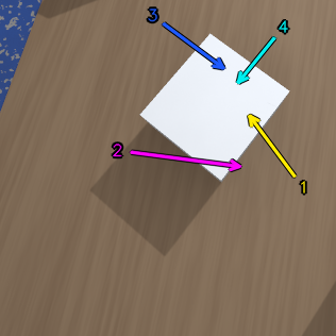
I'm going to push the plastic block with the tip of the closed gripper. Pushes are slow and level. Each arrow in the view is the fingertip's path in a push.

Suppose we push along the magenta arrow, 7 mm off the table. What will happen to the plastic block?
It slides, and turns counterclockwise by about 20° (seen from above).
